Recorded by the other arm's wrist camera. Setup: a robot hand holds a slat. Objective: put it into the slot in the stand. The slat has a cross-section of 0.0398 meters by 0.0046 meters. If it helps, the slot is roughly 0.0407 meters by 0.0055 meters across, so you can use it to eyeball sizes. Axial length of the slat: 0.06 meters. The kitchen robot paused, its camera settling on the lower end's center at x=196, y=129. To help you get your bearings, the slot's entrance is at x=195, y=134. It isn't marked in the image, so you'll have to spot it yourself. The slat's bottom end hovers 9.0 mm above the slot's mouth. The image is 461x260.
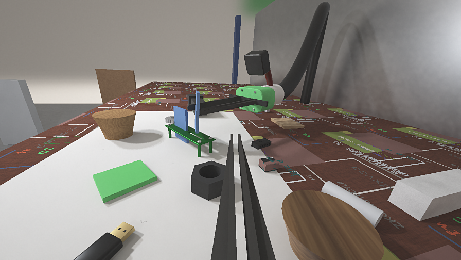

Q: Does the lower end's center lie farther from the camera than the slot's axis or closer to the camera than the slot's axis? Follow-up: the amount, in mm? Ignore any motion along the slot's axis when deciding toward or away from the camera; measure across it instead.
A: Can't tell exactly from this view: somewhere between 1.0 mm closer and 17.0 mm farther. A closer look or another angle would help.
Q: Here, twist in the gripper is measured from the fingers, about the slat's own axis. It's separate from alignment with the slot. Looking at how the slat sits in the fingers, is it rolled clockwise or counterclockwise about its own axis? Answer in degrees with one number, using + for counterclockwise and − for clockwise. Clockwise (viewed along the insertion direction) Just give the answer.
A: -31
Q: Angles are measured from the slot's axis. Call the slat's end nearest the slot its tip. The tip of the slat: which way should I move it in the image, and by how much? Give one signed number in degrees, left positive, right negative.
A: -3°
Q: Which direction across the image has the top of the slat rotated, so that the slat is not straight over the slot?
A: Right
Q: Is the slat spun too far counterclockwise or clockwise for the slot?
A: Clockwise
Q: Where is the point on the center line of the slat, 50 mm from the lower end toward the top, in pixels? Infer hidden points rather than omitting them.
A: x=197, y=98
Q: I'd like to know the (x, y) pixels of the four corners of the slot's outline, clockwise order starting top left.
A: x=187, y=131, x=190, y=131, x=204, y=138, x=201, y=139
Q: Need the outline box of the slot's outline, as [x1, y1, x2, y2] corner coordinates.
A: [187, 131, 204, 139]
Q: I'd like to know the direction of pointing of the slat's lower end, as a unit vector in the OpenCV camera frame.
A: [-0.10, 0.95, 0.30]
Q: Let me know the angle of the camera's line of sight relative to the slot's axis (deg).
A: 68 degrees
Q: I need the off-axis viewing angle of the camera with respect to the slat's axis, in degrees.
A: 72 degrees
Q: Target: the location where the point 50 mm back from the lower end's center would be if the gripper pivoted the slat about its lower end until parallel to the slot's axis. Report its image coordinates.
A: x=195, y=98
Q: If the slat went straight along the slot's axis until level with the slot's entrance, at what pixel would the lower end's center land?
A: x=196, y=134
